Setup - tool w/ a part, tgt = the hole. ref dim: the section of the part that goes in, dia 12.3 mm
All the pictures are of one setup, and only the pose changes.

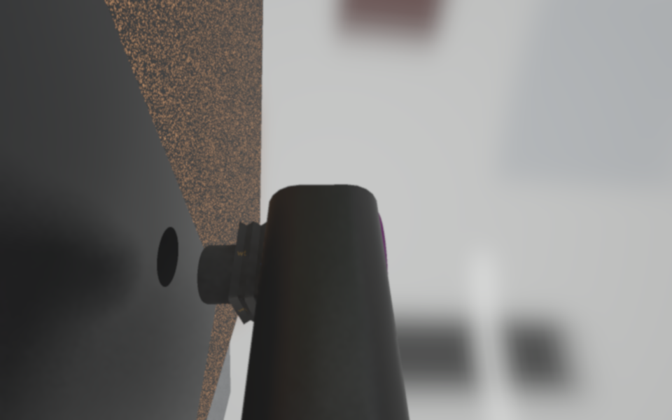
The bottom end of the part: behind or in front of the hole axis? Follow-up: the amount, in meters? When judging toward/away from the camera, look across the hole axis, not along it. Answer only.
in front, 0.002 m

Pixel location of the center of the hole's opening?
(168, 256)

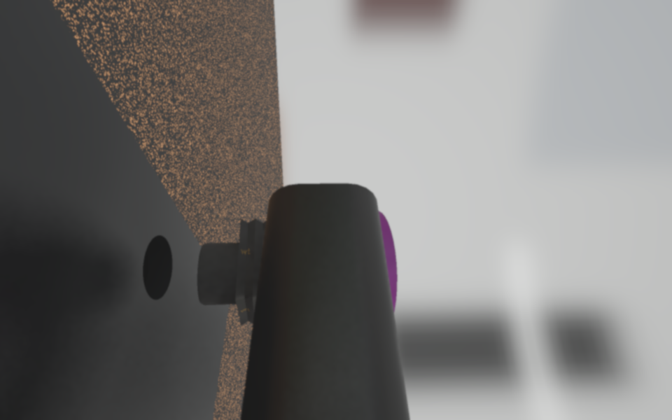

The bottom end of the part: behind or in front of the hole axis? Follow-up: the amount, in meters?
in front, 0.001 m

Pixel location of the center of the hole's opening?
(158, 267)

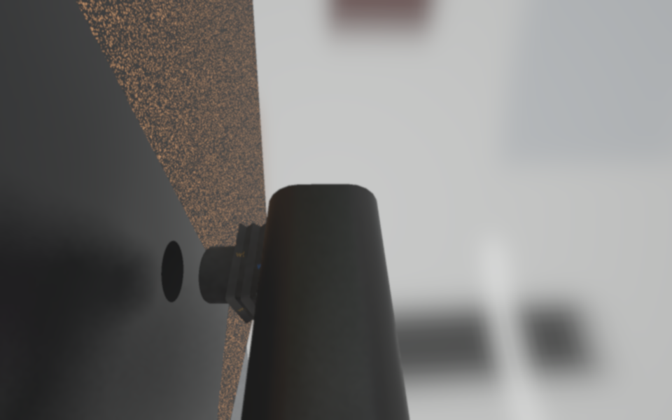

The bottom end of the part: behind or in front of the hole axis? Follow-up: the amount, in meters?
behind, 0.002 m

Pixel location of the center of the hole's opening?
(173, 271)

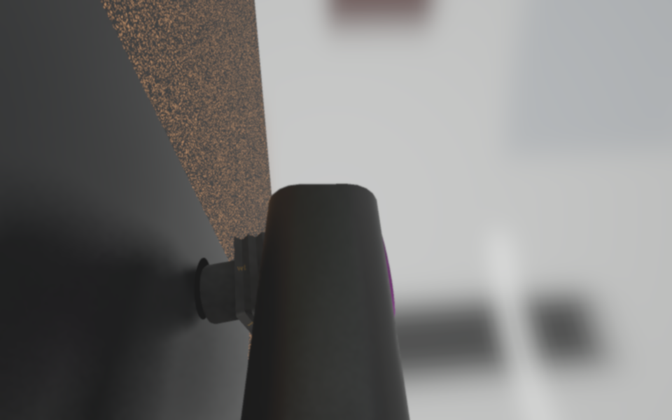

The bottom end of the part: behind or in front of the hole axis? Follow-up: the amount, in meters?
in front, 0.001 m

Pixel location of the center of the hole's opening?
(204, 288)

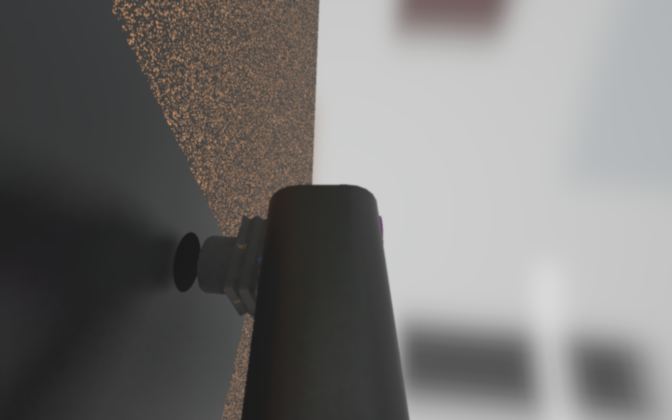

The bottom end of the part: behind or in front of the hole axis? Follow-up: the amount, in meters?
0.000 m

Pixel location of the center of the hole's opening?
(188, 261)

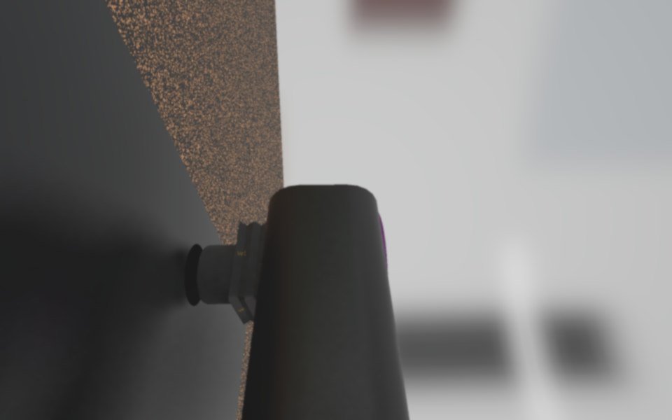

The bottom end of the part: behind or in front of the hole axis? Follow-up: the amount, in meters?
0.000 m

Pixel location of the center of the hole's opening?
(196, 274)

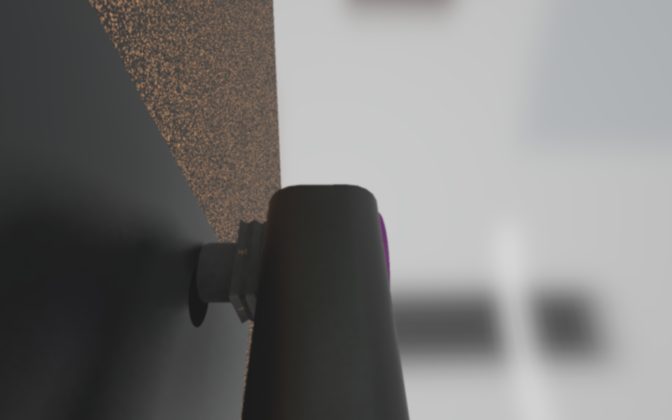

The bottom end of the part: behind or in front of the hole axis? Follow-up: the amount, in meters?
behind, 0.002 m

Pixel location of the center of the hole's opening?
(200, 293)
